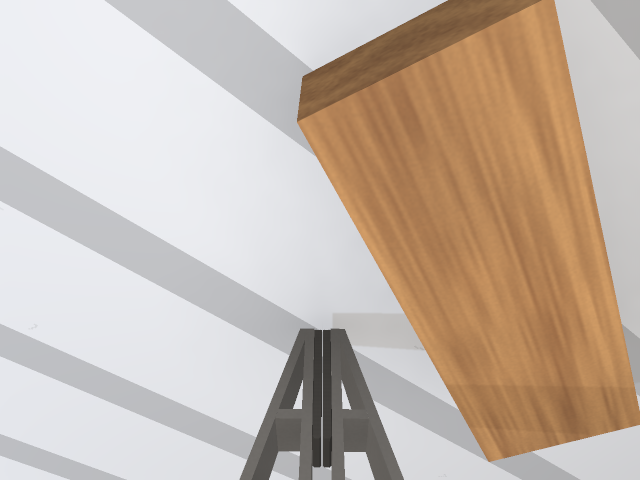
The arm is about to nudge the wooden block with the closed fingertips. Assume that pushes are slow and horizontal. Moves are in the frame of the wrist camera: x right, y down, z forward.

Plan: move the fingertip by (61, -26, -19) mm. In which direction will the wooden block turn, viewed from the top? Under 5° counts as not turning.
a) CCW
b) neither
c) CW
a
